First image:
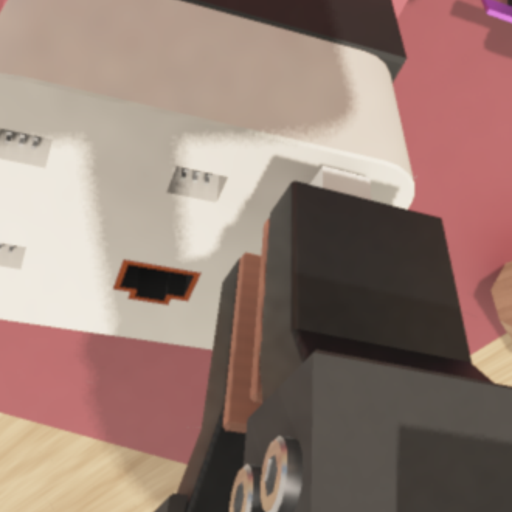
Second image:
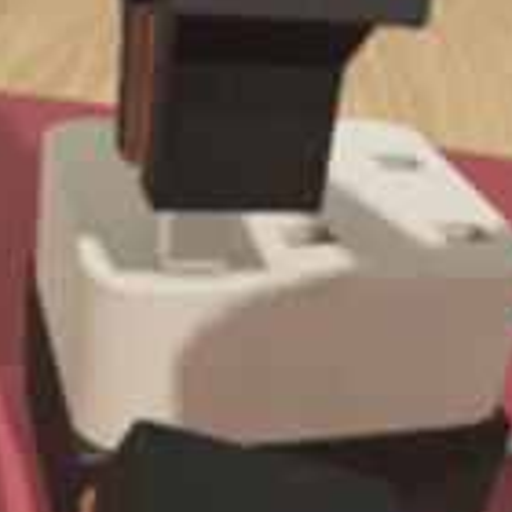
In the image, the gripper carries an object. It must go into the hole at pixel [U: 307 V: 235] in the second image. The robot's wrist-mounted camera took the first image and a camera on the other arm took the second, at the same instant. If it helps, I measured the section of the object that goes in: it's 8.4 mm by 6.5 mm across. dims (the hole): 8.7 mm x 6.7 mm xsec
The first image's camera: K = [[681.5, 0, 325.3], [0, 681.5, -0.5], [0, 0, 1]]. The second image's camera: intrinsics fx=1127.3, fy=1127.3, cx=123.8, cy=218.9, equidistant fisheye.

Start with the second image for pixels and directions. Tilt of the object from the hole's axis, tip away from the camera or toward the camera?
Toward
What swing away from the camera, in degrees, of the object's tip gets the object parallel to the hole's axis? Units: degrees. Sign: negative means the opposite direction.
7
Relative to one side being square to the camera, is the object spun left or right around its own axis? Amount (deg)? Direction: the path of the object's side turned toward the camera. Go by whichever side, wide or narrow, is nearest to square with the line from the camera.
Unclear from this view: probably between 2 deg left and 28 deg right. A closer look or another angle would help.
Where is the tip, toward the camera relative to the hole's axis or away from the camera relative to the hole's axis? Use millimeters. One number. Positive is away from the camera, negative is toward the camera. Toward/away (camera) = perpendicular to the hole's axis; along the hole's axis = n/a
-16.1
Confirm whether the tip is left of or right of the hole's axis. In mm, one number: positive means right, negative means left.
-17.0
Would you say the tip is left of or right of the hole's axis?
Left
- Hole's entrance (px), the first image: (197, 184)
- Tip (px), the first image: (338, 181)
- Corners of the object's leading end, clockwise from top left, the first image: (323, 164), (370, 176), (353, 197), (307, 186)
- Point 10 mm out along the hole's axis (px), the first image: (191, 235)
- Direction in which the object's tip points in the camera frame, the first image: [0.00, -0.65, 0.76]
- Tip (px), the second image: (190, 261)
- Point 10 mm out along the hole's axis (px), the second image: (317, 178)
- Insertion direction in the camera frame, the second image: [-0.08, 0.89, 0.46]
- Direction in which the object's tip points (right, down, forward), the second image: [-0.07, 0.94, 0.34]
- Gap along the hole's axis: 1.1 mm
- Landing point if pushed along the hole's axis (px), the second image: (189, 268)
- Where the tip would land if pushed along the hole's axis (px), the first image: (338, 176)
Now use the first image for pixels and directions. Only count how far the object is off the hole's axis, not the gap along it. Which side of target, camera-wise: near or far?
Near.
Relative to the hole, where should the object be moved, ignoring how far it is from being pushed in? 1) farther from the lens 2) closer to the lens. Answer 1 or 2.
1
